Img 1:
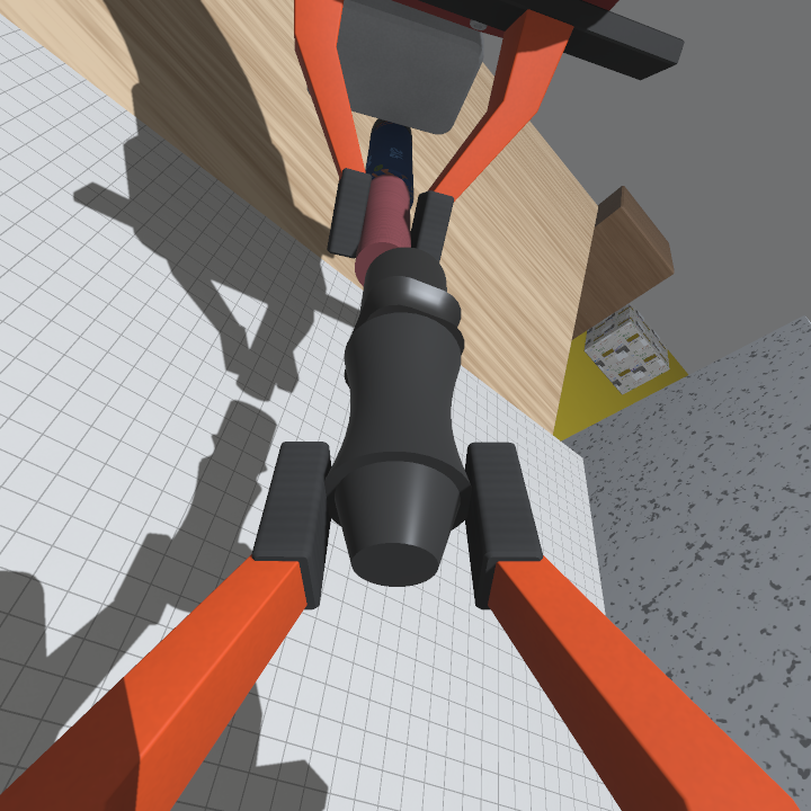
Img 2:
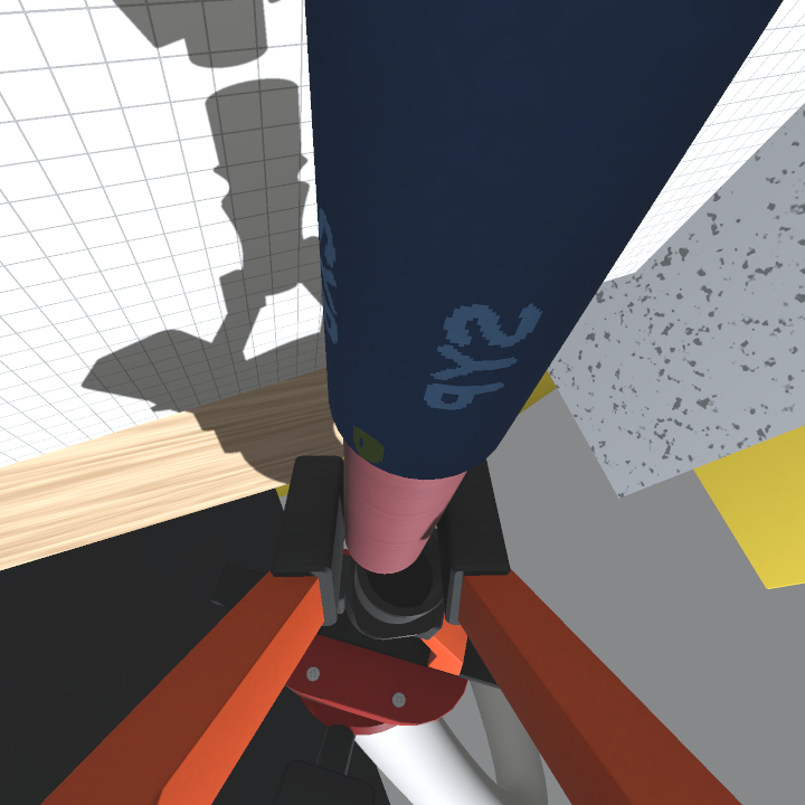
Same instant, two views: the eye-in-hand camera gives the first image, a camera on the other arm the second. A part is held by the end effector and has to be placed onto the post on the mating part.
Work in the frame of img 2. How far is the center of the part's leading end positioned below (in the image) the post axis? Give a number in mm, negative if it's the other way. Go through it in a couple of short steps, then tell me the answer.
Leading end at [406, 564], post at [385, 531]
Gap along the axis ≈ 11.3 mm
Pushed straight on, it lands at [412, 551]
Its miss has a component of 19.4 px toward the bottom of the picture
Scale that way ≈ 5.72 px/mm
Offset = 19.4 / 5.72 = 3.4 mm
=> 3.4

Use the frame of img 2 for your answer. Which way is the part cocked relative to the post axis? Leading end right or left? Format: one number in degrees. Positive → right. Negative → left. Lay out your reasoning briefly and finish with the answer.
Leading end at [406, 564]
50 mm back along its center line: [385, 593]
If it were straight, that would be at [387, 601]
The difference has a component of 2.1 px left
At about 3.57 px/mm, that's 2.1 / 3.57 = 0.6 mm
Its rear end leans asin(0.6 / 50) = 1° that way, so its leading end points right
=> 1

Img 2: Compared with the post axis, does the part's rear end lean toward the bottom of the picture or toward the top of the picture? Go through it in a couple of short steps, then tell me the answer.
Leading end at [406, 564]
50 mm back along its center line: [385, 593]
If it were straight, that would be at [387, 601]
The difference has a component of 7.6 px toward the top of the picture
At about 3.79 px/mm, that's 7.6 / 3.79 = 2.0 mm
Its rear end leans asin(2.0 / 50) = 2° that way, so its leading end points toward the bottom of the picture
=> up
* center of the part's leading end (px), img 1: [405, 284]
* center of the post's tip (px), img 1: [383, 269]
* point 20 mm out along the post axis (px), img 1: [380, 311]
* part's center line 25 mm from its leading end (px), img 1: [403, 350]
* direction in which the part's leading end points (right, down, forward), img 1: [0.02, -0.69, 0.72]
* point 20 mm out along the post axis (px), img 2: [378, 556]
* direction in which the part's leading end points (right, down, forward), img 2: [0.11, -0.44, -0.89]
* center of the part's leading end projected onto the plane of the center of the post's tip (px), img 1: [405, 262]

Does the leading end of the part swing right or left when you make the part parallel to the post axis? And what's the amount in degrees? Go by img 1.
left, 1°

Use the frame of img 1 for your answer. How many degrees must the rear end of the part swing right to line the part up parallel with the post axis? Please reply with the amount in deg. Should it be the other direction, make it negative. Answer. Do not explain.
1
